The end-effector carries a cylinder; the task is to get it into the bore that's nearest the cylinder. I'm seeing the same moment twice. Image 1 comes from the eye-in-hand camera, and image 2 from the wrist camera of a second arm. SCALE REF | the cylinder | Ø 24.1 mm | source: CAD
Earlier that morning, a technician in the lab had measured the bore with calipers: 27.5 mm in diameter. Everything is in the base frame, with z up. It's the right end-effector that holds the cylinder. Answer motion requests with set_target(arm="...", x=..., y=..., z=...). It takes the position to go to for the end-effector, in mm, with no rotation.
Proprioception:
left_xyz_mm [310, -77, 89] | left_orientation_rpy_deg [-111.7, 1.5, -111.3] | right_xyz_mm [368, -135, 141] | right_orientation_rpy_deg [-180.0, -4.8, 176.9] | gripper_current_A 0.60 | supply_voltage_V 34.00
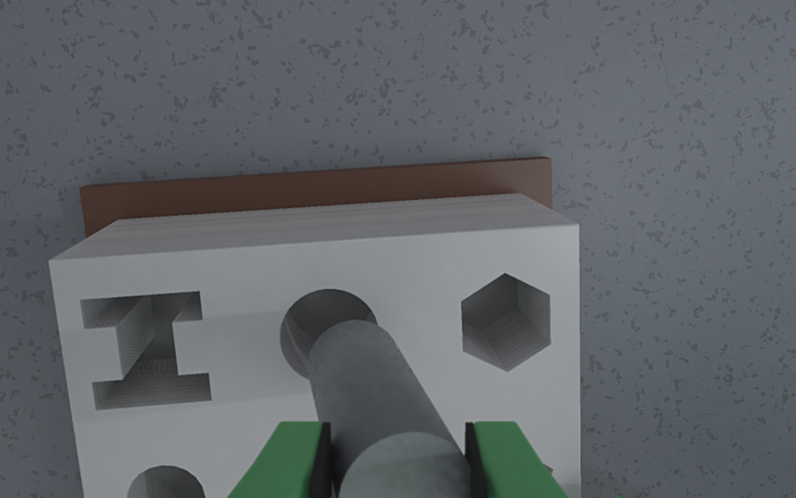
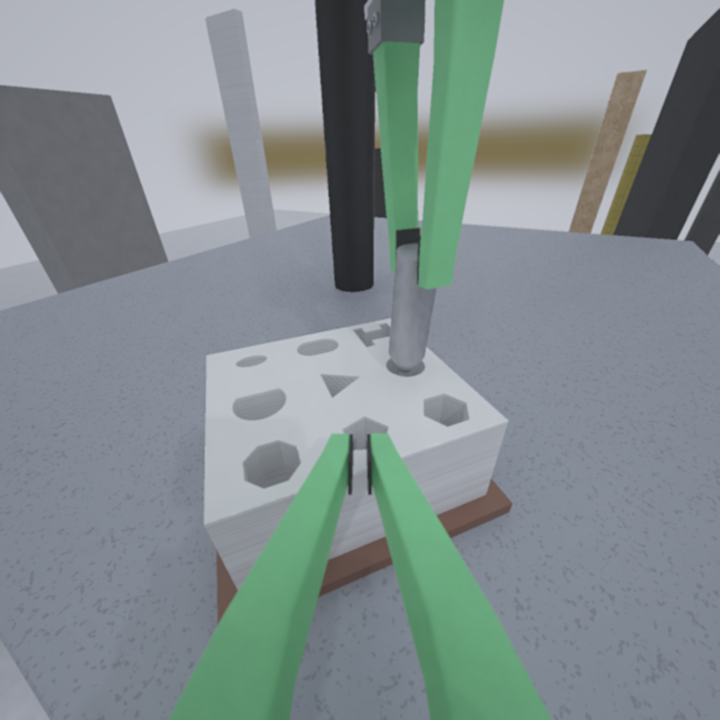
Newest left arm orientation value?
[-111.7, 1.5, -111.3]
